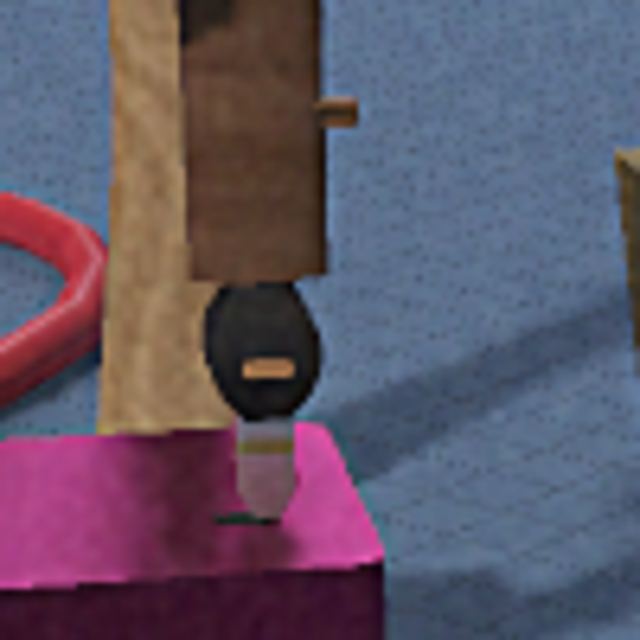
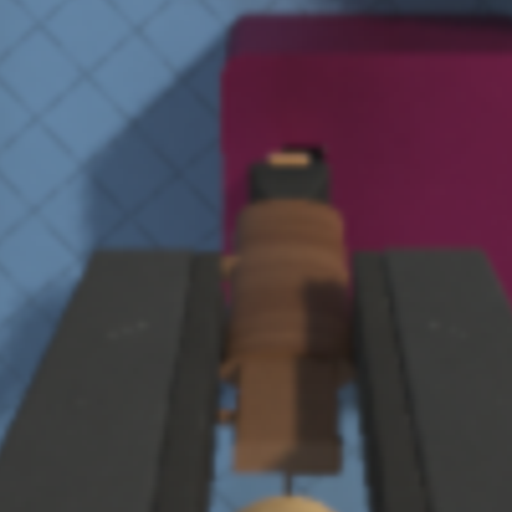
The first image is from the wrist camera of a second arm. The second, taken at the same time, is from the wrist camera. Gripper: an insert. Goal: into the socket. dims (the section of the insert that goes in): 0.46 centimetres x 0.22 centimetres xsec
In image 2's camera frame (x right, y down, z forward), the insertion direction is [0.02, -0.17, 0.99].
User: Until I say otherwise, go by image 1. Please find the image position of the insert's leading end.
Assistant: (267,515)
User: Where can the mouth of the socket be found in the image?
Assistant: (246,518)
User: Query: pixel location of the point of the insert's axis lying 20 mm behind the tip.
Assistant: (258,269)
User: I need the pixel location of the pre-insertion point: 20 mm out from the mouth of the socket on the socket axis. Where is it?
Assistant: (236,272)
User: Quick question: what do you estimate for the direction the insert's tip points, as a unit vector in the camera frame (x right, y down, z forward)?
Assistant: [-0.03, 0.92, 0.39]
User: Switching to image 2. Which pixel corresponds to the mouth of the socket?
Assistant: (303,157)
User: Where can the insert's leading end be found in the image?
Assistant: (288,157)
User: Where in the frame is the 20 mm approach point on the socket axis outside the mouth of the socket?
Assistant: (305,220)
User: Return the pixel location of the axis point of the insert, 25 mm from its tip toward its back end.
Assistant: (288,238)
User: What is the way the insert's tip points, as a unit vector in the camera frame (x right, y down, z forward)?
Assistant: [0.03, -0.17, 0.99]
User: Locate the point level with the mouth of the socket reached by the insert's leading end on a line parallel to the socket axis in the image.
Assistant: (288,157)
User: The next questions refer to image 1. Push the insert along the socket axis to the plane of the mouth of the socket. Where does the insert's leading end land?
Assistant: (267,517)
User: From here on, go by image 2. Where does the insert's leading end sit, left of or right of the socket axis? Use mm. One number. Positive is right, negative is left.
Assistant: -1.6
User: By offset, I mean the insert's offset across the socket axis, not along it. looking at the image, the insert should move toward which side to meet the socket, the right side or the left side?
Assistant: the right side
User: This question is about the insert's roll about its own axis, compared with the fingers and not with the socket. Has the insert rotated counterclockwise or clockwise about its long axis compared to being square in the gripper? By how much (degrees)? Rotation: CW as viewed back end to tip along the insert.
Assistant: Can't tell exactly from this view: probably between 26° clockwise and 6° counterclockwise. I'd look again from closer, or from another side.
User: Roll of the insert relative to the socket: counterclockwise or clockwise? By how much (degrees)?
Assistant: Unclear from this view: somewhere between 15° clockwise and 17° counterclockwise. A closer look or another angle would help.
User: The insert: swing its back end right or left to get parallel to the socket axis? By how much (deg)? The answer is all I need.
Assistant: 0°
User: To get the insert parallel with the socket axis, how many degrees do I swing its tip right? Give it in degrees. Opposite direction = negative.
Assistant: 0
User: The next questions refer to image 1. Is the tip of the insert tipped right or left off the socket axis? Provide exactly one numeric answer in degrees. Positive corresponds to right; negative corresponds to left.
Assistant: 0
